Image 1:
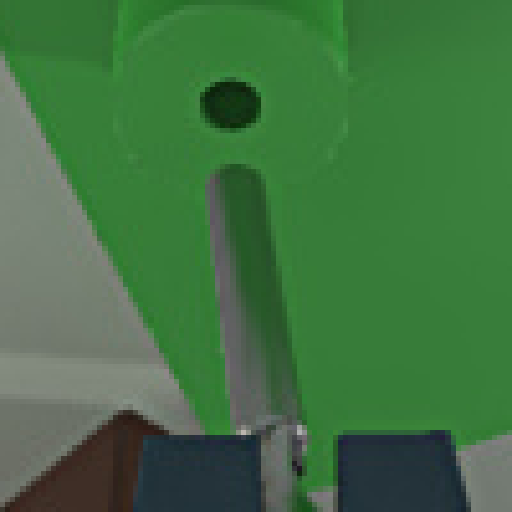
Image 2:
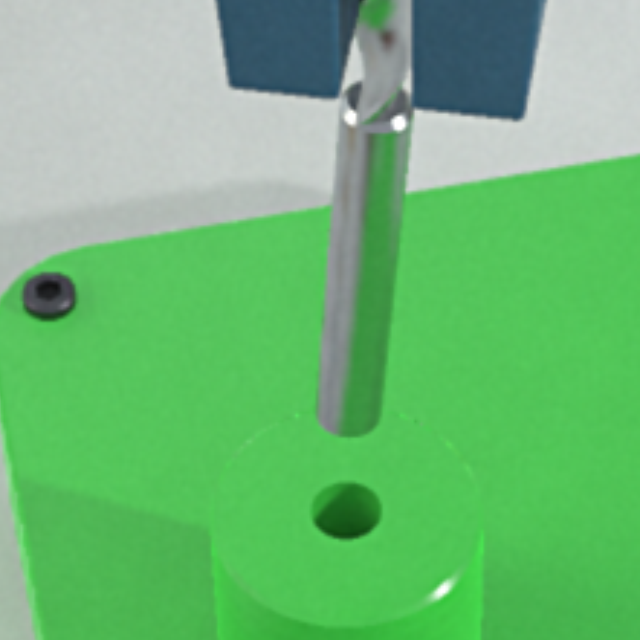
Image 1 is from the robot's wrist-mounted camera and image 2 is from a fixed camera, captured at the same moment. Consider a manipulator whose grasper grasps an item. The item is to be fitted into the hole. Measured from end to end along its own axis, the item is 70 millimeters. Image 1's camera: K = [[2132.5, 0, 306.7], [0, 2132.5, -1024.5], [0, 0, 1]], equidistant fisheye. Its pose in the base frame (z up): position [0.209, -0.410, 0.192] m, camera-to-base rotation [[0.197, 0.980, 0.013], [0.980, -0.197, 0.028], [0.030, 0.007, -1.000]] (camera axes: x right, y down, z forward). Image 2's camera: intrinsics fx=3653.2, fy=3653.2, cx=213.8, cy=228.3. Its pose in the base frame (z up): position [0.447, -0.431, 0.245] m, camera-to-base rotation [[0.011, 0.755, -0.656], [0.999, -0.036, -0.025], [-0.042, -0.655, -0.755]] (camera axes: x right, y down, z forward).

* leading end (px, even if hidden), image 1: (234, 185)
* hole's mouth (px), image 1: (230, 105)
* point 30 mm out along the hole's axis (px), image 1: (229, 325)
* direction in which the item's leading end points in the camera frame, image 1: [-0.10, -0.01, 0.99]
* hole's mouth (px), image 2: (346, 510)
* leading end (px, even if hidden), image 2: (348, 414)
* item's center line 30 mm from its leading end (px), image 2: (376, 115)
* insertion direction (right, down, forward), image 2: [0.04, 0.65, 0.75]
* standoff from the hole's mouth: 11.4 mm
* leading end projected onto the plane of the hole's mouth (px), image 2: (350, 516)
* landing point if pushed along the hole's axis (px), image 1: (234, 110)

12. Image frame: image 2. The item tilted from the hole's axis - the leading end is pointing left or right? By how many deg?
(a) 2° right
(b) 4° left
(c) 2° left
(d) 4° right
b

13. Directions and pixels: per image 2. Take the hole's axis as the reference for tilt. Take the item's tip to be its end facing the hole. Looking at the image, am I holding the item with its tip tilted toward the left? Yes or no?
Yes

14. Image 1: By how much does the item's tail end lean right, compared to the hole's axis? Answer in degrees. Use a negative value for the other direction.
4

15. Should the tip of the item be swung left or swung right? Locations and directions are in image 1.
It should be swung right.
